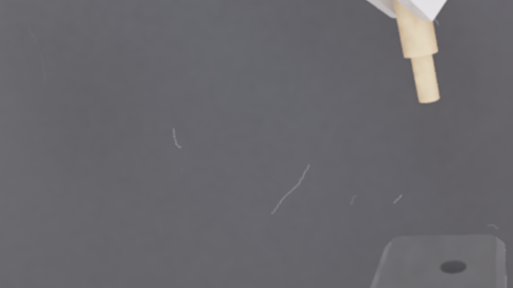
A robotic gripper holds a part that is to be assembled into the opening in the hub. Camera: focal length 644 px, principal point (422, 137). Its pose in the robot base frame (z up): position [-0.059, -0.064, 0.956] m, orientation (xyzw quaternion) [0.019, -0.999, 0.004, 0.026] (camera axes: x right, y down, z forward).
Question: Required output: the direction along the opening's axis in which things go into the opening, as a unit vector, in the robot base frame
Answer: [-0.12, 0.95, -0.29]
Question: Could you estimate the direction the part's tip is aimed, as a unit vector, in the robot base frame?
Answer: [-0.23, 0.94, -0.25]
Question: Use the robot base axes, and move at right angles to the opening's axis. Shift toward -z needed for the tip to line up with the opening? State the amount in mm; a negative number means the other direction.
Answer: -22
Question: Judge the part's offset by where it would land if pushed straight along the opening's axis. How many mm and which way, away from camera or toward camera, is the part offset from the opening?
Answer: 23 mm away from the camera.
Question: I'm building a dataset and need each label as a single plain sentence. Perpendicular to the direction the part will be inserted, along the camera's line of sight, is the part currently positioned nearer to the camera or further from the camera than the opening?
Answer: It is positioned further from the camera.
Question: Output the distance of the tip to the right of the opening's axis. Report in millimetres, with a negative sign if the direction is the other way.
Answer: -2
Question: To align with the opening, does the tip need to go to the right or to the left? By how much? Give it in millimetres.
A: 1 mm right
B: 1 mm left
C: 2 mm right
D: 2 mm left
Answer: C
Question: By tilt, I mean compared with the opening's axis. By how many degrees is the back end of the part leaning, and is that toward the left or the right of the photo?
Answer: 6.2°, toward the left.
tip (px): (429, 100)
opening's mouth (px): (453, 266)
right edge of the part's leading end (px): (439, 98)
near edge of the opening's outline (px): (453, 273)
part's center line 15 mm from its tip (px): (414, 18)
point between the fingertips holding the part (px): (423, 0)
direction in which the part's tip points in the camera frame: [0.18, 0.95, 0.26]
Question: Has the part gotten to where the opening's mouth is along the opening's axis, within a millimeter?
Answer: no
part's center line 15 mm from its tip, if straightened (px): (423, 17)
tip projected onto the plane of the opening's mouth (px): (437, 211)
